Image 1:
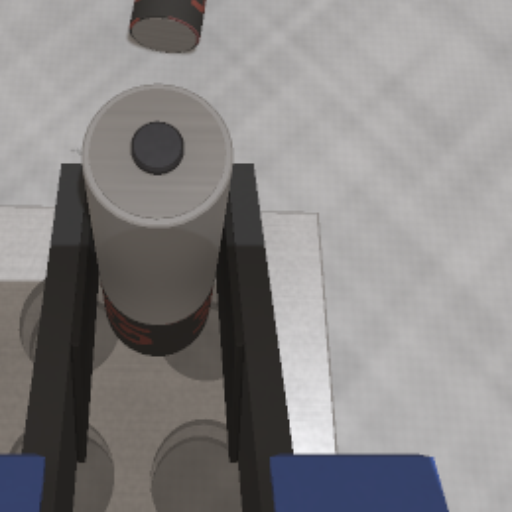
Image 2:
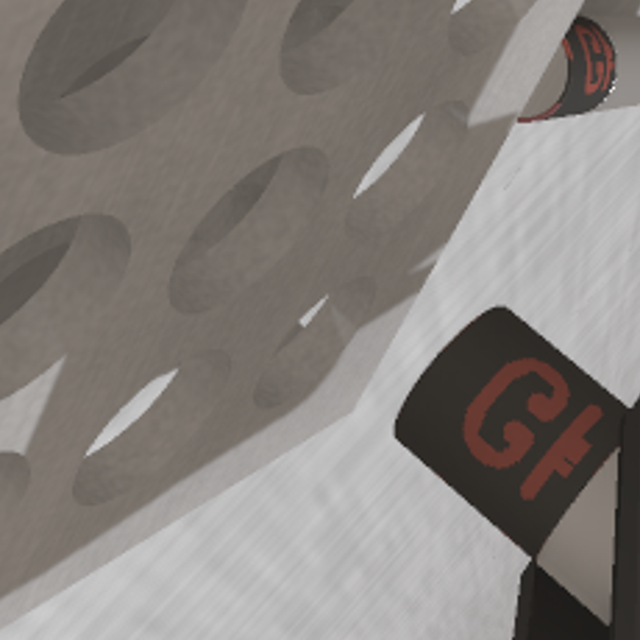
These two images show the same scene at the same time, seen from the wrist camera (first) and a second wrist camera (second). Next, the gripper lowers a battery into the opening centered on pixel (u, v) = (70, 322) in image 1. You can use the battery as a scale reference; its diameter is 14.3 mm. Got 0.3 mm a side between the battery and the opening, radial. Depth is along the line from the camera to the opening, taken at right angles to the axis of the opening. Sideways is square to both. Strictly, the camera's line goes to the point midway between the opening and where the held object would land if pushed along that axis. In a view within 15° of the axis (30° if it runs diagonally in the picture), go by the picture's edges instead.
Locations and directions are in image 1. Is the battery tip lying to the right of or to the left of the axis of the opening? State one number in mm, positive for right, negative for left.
12.7
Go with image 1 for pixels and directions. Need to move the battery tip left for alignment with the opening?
yes
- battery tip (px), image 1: (157, 300)
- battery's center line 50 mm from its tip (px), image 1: (157, 150)
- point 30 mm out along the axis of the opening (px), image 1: (52, 256)
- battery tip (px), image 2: (449, 369)
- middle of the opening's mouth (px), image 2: (409, 171)
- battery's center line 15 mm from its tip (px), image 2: (582, 483)
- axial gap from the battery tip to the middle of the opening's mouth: 11.9 mm
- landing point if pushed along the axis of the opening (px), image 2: (349, 284)
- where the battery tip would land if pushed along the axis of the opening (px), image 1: (157, 323)
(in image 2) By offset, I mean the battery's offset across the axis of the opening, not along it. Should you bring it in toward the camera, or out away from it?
In toward the camera
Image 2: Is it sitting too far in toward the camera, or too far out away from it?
Too far out away from it
